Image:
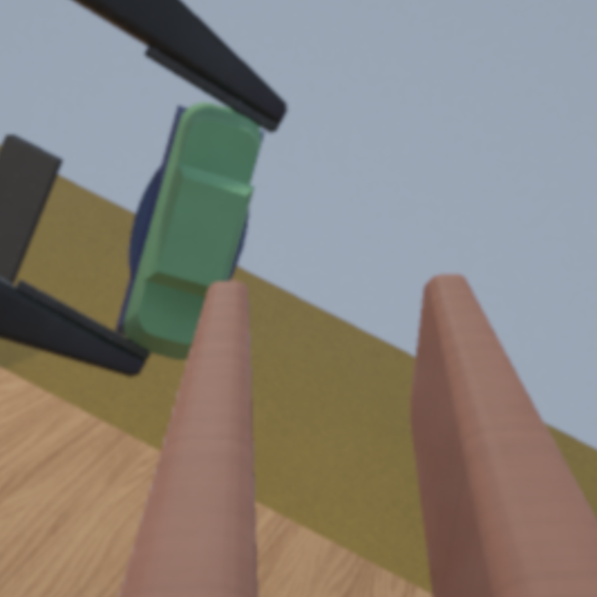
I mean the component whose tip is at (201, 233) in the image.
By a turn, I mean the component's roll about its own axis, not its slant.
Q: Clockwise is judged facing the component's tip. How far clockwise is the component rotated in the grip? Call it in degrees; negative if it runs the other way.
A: -13.6
